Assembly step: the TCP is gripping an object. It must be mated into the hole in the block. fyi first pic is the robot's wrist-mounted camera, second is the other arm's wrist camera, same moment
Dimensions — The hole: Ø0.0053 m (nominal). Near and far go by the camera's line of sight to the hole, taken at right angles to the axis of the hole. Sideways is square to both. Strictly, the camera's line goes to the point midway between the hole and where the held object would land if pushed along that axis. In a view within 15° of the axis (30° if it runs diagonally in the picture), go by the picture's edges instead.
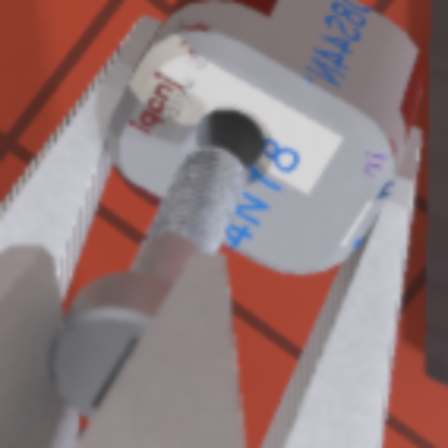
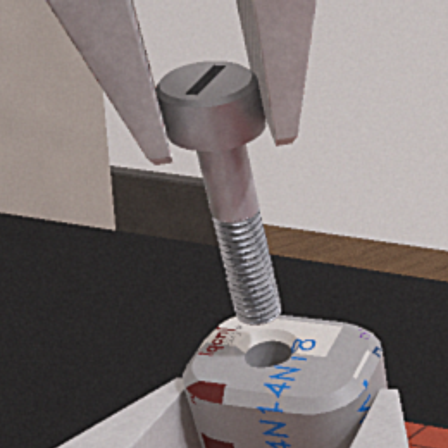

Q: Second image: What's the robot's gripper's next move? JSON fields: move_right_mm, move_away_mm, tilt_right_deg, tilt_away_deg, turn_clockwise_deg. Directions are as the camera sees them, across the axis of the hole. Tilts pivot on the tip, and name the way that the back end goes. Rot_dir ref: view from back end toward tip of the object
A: {"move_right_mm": 0.0, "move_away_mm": 0.0, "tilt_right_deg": 0, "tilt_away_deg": 0, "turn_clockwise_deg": 0}
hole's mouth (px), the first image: [227, 145]
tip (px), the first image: [213, 174]
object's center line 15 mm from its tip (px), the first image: [165, 278]
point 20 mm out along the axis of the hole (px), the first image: [164, 280]
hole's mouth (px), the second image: [266, 347]
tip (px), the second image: [259, 313]
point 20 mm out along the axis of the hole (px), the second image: [230, 190]
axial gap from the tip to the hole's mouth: 0.47 cm
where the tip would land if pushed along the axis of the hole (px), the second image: [266, 347]
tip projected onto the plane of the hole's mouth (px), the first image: [227, 145]
